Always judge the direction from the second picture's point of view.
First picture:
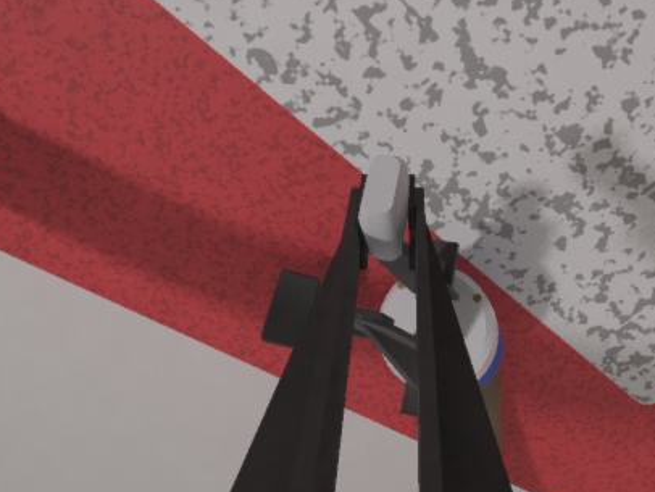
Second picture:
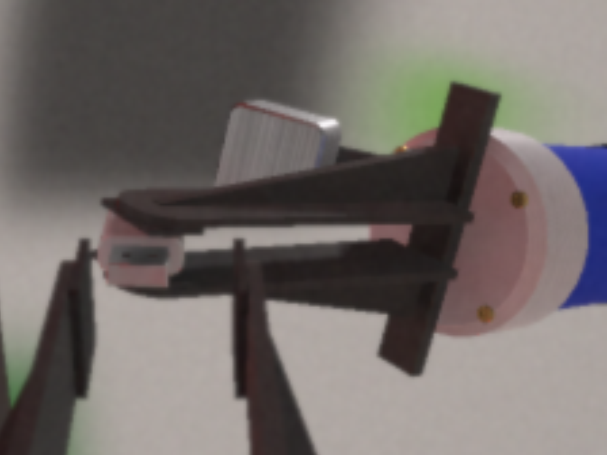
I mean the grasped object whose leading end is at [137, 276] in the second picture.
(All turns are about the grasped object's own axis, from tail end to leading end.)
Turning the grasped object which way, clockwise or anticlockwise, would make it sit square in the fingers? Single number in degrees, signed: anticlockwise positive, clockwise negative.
-10
